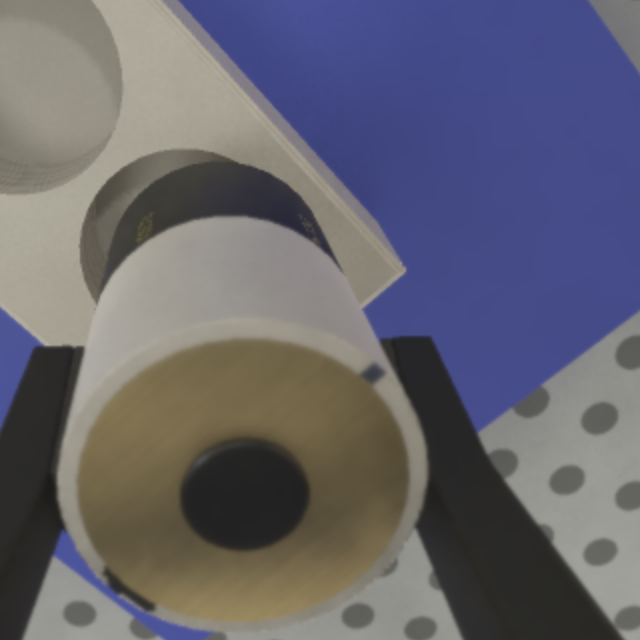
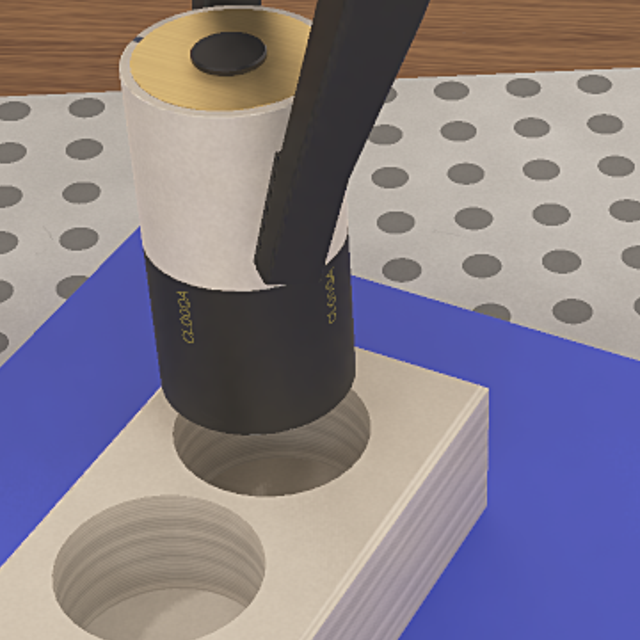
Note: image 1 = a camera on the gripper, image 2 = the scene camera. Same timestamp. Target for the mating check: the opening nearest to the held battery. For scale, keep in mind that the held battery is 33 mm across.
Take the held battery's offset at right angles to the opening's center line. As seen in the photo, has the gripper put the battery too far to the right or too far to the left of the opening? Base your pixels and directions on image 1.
It has put it too far to the right.
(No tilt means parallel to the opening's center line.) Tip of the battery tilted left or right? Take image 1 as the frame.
Left
